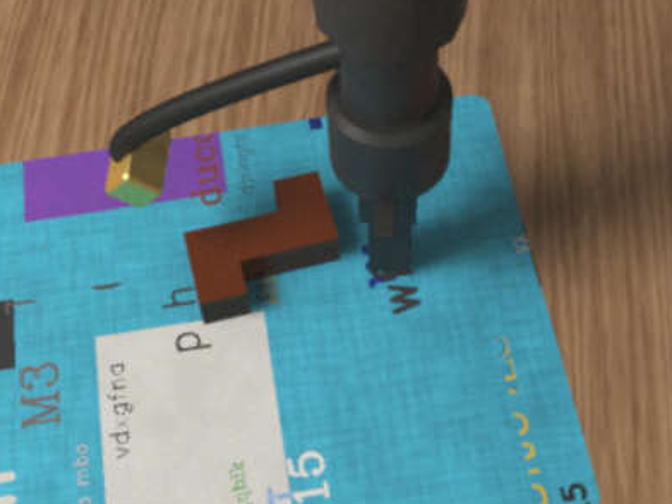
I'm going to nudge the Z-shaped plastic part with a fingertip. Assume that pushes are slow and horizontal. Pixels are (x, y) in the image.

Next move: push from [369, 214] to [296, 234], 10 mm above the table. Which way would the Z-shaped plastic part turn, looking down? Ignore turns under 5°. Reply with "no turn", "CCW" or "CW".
no turn
